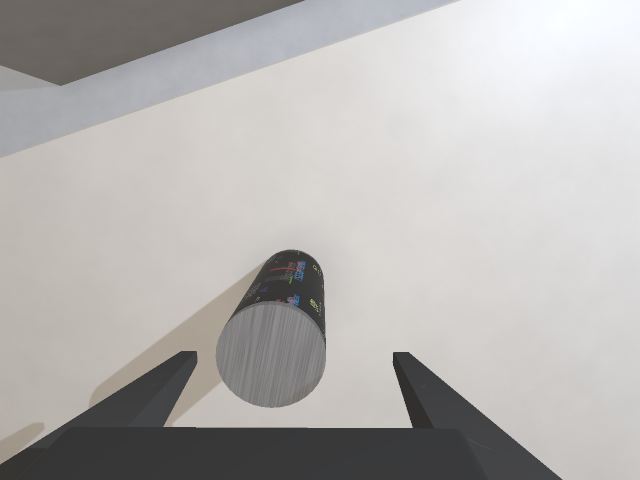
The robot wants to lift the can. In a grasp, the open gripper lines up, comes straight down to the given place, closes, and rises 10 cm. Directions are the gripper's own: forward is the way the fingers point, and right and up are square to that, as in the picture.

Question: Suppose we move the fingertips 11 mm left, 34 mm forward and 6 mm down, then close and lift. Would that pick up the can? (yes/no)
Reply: yes

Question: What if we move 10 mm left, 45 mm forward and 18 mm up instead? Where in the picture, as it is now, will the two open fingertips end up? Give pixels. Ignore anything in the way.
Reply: [203, 282] and [357, 283]

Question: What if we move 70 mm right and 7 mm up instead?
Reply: [371, 340] and [569, 340]

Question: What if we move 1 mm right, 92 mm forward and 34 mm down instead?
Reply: [246, 339] and [366, 339]
